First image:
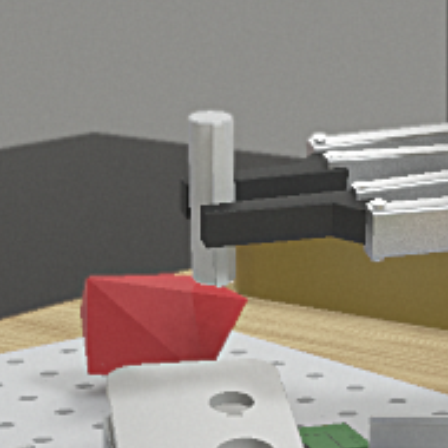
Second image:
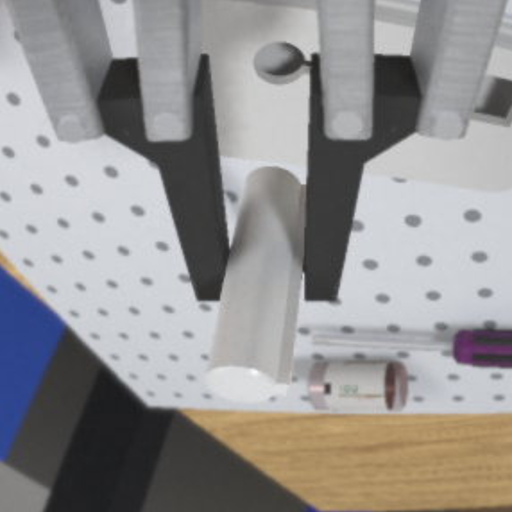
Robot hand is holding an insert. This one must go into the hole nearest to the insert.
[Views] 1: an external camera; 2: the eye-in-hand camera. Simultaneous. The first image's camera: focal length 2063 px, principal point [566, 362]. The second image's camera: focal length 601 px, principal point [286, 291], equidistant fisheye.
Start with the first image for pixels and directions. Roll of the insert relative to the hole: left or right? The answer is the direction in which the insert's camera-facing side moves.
Right
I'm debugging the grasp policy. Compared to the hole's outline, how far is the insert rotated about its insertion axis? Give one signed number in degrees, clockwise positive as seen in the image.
-9°
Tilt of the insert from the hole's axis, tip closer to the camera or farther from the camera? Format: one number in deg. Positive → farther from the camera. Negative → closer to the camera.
-6
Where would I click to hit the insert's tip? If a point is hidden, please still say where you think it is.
[214, 278]
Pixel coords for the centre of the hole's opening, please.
[231, 402]
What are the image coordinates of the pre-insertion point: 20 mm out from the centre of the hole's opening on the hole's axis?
[231, 347]
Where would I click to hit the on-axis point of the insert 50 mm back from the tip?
[210, 123]
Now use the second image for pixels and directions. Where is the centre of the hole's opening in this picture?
[279, 63]
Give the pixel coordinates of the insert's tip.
[273, 185]
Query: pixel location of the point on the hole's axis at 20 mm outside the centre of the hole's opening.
[279, 105]
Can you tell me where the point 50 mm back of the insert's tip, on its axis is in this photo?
[242, 376]
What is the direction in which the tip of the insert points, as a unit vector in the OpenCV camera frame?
[0.10, -0.80, 0.59]
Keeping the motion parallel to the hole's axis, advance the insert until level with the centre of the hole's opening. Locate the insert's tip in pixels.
[275, 78]
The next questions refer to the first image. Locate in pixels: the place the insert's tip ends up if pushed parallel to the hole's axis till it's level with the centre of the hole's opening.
[215, 402]
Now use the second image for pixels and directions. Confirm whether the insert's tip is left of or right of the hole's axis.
Left
